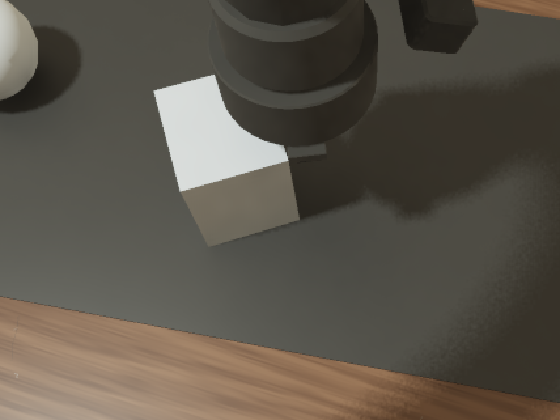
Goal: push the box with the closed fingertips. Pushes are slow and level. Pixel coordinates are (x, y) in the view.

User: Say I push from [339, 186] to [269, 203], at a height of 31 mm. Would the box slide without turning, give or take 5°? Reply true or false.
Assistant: false

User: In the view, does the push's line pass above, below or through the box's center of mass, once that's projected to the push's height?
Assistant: Below it

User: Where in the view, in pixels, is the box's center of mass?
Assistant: [231, 159]

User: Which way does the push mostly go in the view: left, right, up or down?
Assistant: left
